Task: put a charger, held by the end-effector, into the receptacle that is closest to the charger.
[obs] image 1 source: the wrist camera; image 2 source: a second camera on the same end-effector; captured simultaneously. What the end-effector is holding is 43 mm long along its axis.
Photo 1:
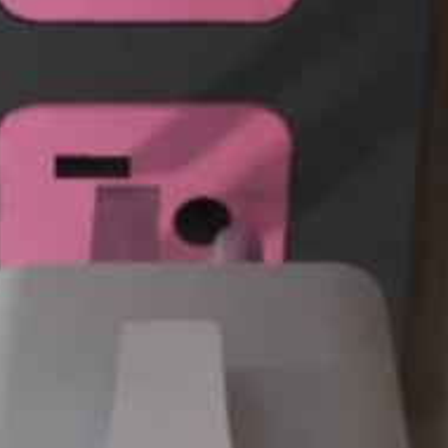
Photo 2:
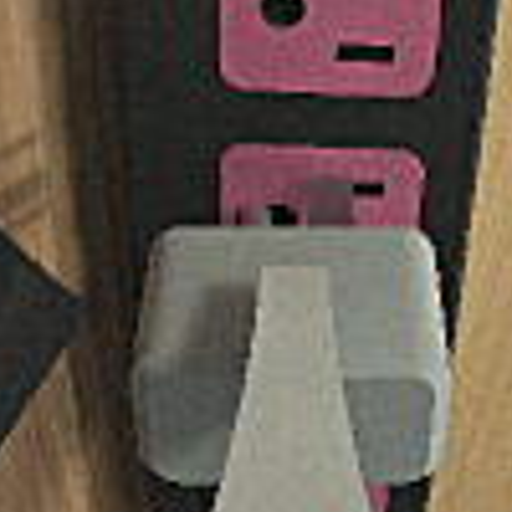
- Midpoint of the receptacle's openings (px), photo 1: (143, 221)
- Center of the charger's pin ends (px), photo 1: (180, 241)
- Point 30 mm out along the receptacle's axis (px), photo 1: (149, 435)
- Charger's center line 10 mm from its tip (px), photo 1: (180, 308)
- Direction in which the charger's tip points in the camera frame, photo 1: [0.00, -0.39, 0.92]
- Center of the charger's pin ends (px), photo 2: (293, 213)
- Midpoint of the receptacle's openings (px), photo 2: (319, 221)
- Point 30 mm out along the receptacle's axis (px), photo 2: (311, 372)
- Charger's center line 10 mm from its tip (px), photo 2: (292, 258)
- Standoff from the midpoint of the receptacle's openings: 0.07 cm
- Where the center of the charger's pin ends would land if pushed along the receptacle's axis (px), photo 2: (293, 210)
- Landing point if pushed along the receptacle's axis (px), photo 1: (180, 237)
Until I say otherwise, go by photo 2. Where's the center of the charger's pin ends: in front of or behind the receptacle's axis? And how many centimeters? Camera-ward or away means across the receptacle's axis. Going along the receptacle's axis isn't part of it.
0.18 cm in front
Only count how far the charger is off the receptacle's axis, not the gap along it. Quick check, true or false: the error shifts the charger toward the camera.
True
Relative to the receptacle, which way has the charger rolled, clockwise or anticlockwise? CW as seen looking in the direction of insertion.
Anticlockwise
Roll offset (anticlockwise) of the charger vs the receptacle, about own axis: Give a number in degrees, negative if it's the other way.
2
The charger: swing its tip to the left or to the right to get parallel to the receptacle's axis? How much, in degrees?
2° right
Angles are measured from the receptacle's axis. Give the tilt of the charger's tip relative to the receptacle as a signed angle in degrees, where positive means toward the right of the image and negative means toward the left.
-2°
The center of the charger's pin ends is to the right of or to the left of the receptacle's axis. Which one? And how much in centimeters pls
0.37 cm left
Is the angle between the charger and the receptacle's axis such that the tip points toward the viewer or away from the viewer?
Away
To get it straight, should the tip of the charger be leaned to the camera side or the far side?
Lean it 2° to the camera side.
